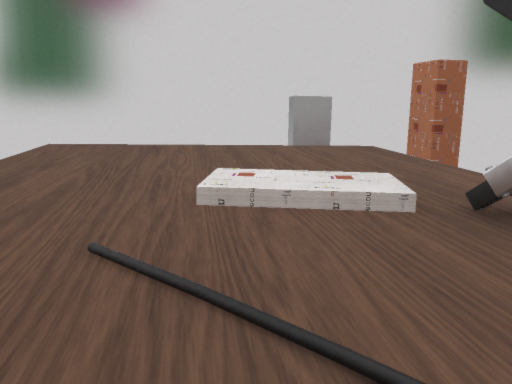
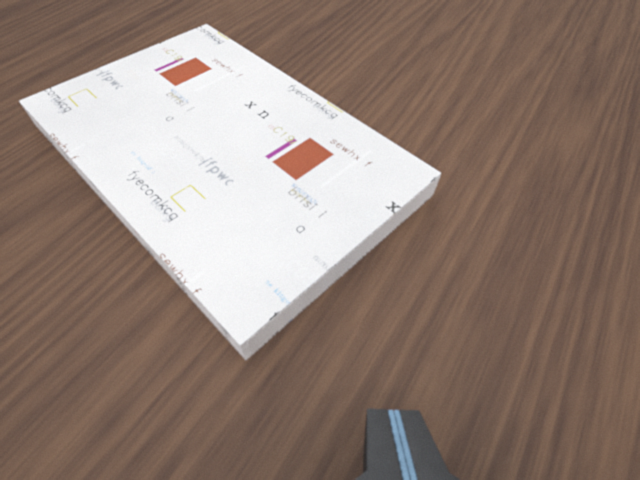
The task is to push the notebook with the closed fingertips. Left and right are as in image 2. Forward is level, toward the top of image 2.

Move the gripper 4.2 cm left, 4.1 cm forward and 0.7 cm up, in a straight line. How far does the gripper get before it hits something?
About 3.7 cm

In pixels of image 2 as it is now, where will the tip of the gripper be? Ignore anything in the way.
(237, 273)

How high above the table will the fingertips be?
1.3 cm

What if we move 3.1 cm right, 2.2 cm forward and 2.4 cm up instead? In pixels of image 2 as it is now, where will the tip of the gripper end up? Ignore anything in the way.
(532, 312)

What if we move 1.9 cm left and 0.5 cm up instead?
(314, 426)
